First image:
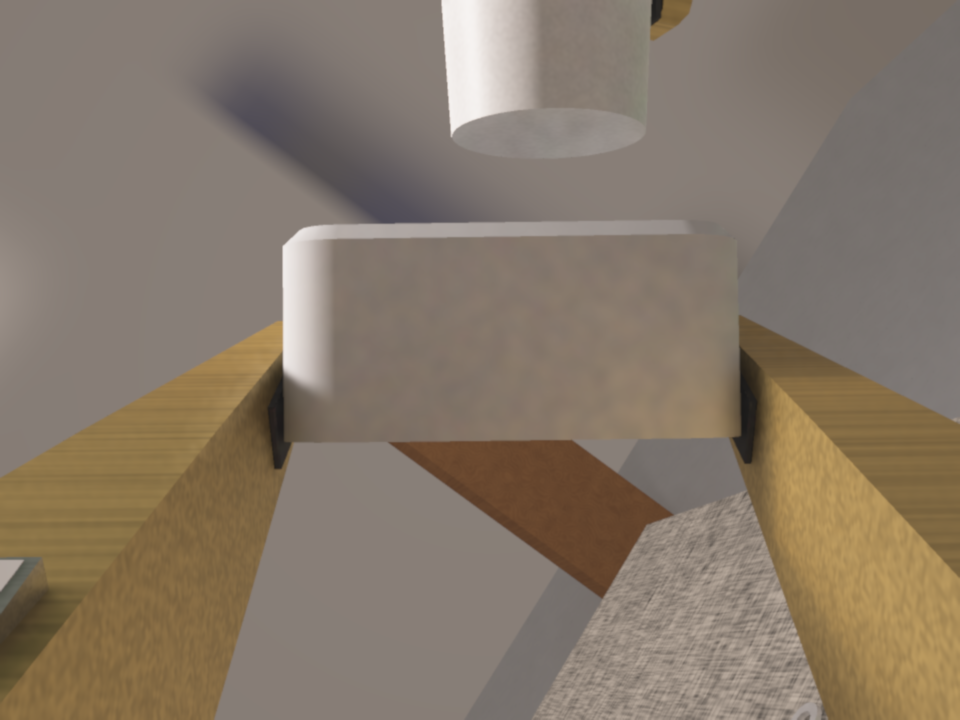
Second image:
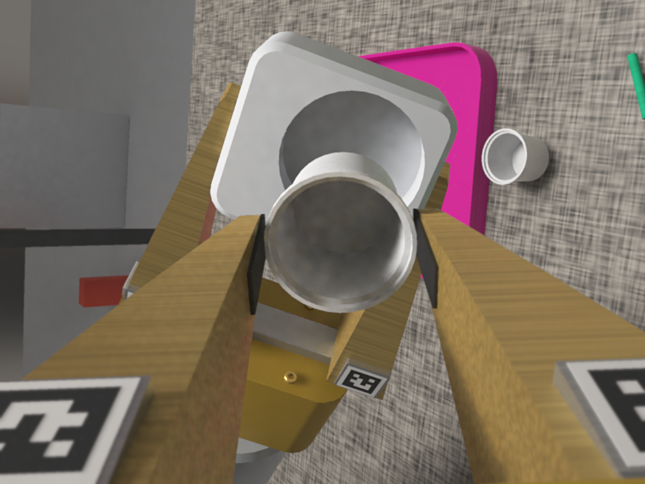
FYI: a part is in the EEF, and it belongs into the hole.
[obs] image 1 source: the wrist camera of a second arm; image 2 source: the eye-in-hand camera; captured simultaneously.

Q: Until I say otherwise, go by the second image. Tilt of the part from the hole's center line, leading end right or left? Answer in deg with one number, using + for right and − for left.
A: 0

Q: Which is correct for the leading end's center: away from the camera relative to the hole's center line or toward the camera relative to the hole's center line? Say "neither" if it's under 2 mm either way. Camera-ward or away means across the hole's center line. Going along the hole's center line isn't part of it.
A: away

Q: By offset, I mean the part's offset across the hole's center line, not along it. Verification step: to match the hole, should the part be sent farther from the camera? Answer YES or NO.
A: NO
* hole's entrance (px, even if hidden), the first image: x=543, y=252
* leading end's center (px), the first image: x=548, y=135
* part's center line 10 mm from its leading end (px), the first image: x=547, y=66
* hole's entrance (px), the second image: x=351, y=164
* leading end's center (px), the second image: x=343, y=205
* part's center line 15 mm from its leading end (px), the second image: x=341, y=227
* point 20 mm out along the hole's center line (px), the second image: x=349, y=187
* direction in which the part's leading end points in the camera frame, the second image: [0.05, -0.39, 0.92]
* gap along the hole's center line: 0.0157 m
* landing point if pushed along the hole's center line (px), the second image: x=345, y=185
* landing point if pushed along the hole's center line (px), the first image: x=550, y=245
